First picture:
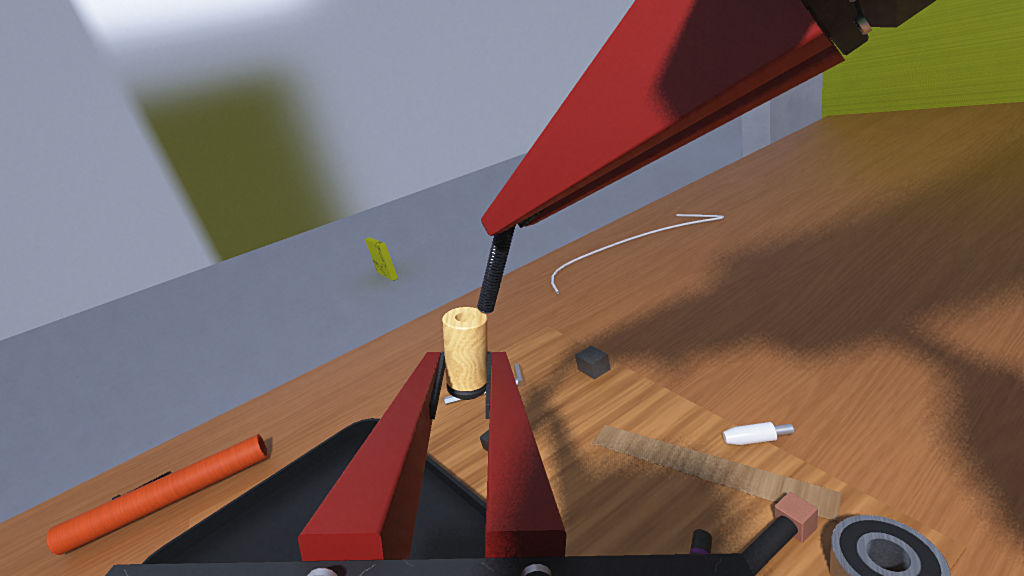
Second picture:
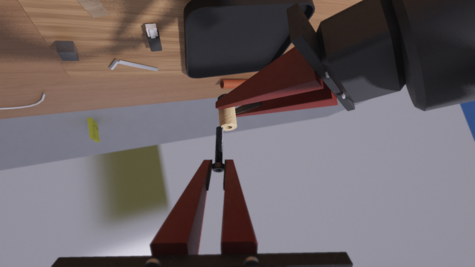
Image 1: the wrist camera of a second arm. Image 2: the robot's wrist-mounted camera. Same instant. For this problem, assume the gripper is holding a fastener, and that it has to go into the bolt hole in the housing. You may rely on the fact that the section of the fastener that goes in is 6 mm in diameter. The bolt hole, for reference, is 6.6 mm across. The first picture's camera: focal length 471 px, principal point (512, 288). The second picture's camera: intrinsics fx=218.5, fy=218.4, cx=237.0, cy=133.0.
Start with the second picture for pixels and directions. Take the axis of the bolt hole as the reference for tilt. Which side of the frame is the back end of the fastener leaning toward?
Left
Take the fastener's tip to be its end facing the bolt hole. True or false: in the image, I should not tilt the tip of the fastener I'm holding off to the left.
False
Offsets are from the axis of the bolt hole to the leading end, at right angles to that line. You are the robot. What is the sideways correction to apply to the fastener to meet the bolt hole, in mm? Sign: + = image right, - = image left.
+7.2 mm
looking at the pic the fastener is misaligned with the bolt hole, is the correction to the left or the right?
to the right
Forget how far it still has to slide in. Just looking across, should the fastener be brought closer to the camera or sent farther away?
farther away
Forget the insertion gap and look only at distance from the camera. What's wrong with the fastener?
Too close to the camera.
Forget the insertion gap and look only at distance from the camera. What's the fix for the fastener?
Move it away from the camera.
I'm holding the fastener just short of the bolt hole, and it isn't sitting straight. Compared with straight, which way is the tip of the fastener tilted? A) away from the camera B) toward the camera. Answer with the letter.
A
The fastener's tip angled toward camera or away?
away
